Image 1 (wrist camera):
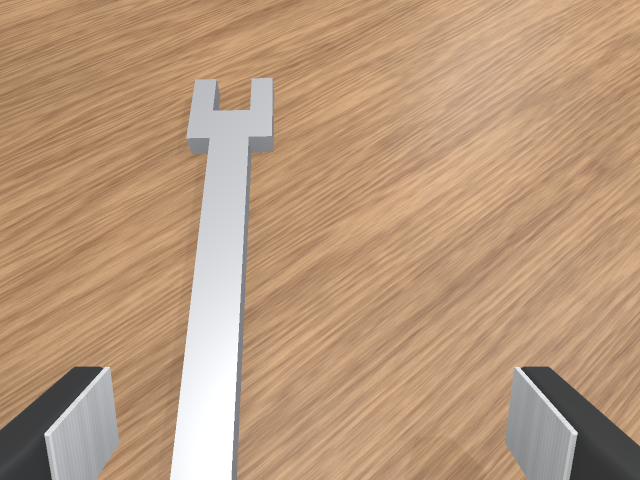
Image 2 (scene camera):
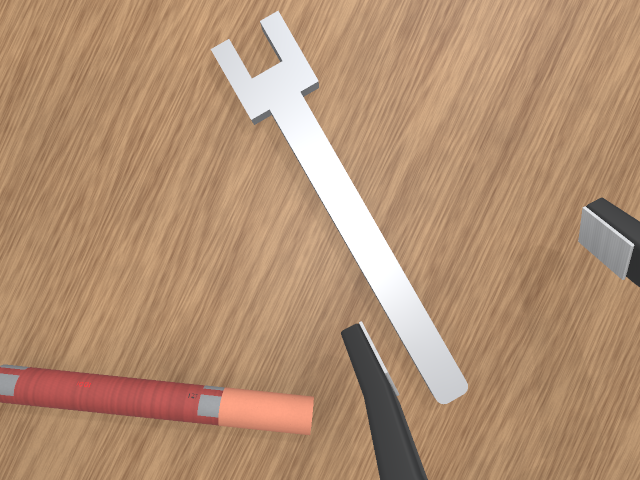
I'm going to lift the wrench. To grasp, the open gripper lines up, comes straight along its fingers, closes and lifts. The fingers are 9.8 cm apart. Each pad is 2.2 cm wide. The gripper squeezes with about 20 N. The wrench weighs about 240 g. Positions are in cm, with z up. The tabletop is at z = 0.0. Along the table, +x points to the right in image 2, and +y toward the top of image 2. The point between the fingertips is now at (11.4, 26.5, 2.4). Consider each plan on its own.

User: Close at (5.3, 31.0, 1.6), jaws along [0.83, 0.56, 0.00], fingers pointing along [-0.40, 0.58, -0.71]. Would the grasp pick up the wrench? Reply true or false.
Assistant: true

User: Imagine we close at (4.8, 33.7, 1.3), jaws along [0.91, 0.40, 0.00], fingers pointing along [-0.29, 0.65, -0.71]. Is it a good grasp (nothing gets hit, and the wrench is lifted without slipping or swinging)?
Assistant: Yes

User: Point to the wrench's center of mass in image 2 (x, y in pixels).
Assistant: (339, 198)
